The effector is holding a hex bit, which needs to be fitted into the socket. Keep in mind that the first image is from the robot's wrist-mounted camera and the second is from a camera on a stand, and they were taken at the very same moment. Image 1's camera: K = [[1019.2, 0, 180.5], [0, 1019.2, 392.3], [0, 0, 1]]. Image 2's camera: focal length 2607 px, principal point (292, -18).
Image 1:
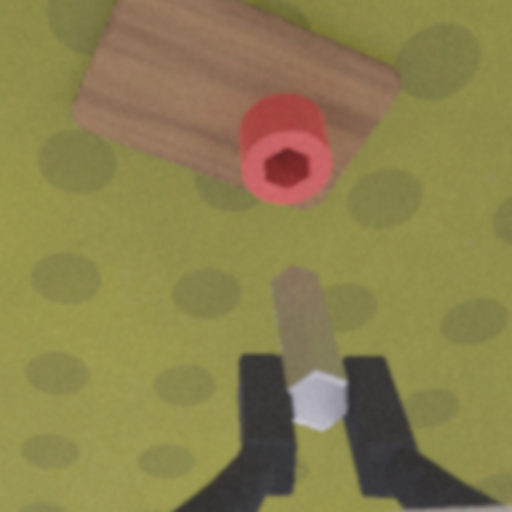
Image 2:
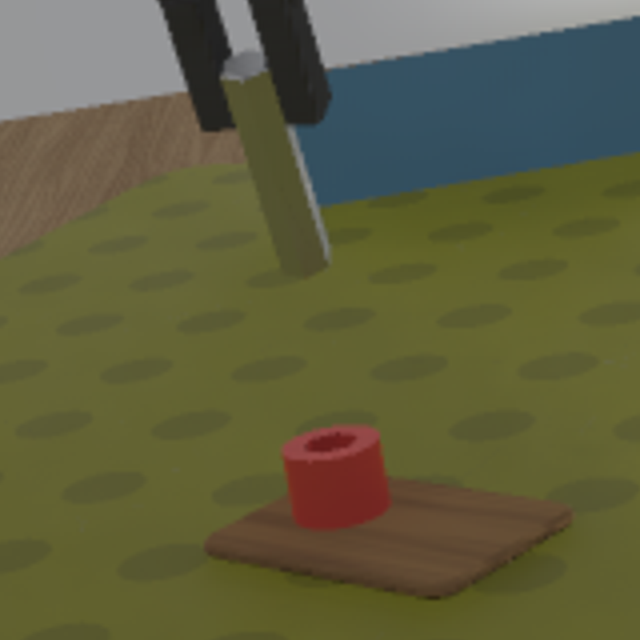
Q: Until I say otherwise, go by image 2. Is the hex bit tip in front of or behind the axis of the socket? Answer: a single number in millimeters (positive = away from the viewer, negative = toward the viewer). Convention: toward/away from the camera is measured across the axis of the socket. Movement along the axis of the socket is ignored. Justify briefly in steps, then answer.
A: Image 2: tip at (307, 264), socket at (330, 442)
Image 1: tip at (295, 288), socket at (287, 168)
Let g be the gap along the axis, d the offset away from image 2's camera, and s the offset to the right in image 2
s ≈ 1.4 mm
In image 2 it looks 28.6 mm out along the axis: 0.95 g + 0.31 d = 28.6
In image 1 it looks 19.3 mm out along the axis: 0.61 g + 0.78 d + 0.15 s = 19.3
Solving: g = 29.7 mm, d = 1.2 mm
Final answer: 1.2

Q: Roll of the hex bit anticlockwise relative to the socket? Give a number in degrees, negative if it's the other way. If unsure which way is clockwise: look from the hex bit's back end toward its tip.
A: 5

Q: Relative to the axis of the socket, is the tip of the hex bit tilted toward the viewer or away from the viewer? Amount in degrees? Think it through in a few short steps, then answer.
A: If it were straight, the hex bit would be seen about 76° from end-on
It's seen about 55° from end-on
Its back end leans 76 - 55 = 21° toward the viewer, so its tip points away from the viewer
Final answer: Away, 21°

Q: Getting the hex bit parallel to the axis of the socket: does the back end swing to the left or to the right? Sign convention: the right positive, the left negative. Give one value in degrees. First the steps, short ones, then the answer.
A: Tip at (307, 264)
30 mm back along its center line: (260, 113)
If it were straight, that would be at (276, 85)
The difference has a component of 20.0 px to the left
At about 6.31 px/mm, that's 20.0 / 6.31 = 3.2 mm
Its back end leans asin(3.2 / 30) = 6° that way, so its tip points to the right
Final answer: 6
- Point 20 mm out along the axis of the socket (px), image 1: (296, 241)
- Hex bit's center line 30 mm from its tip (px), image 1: (312, 370)
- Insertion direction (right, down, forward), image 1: [-0.01, -0.76, 0.65]
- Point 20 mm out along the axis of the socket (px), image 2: (309, 325)
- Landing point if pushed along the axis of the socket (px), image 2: (338, 438)
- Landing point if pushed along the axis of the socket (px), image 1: (281, 176)
